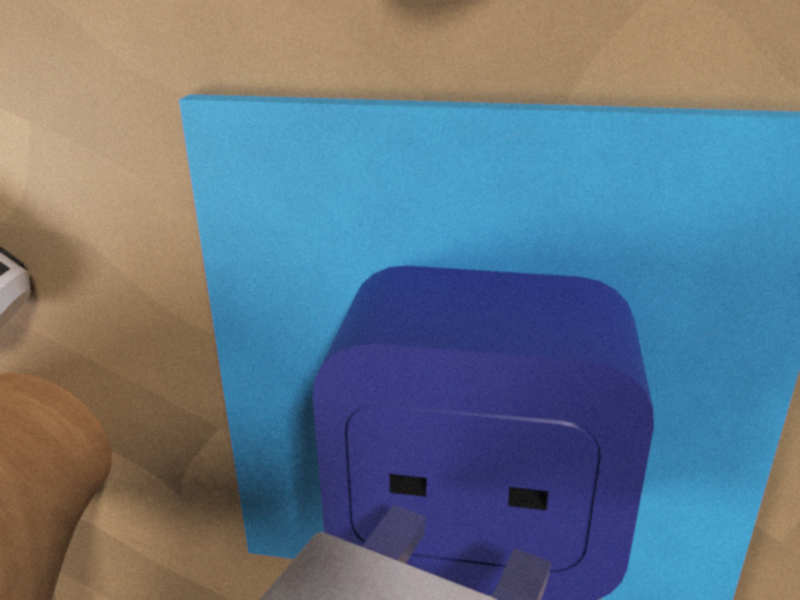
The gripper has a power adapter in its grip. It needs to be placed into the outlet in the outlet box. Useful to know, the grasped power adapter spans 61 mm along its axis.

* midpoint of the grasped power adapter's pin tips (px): [468, 539]
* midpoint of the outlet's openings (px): [467, 491]
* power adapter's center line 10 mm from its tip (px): [447, 577]
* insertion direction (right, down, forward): [0.17, -0.47, 0.87]
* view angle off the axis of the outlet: 42.8 degrees
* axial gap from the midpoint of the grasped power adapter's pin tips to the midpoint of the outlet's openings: 11.2 mm
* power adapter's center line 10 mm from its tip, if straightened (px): [462, 587]
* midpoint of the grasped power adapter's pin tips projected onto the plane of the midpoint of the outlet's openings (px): [474, 493]
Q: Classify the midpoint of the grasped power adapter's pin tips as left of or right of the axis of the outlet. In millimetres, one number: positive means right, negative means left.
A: 1.3
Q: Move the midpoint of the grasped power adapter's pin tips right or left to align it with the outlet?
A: left
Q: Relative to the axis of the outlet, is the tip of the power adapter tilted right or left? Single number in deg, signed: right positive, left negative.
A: 14.7
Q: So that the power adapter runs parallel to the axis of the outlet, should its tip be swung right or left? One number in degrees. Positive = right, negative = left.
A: -14.7
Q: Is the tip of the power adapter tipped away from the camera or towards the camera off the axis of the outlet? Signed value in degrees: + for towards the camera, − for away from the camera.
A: -6.4
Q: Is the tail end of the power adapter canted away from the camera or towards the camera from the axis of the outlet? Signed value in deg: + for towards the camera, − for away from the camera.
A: 6.4
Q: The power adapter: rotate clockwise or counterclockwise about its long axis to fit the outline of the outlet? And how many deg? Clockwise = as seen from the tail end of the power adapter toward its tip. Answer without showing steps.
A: counterclockwise, 3.6 degrees
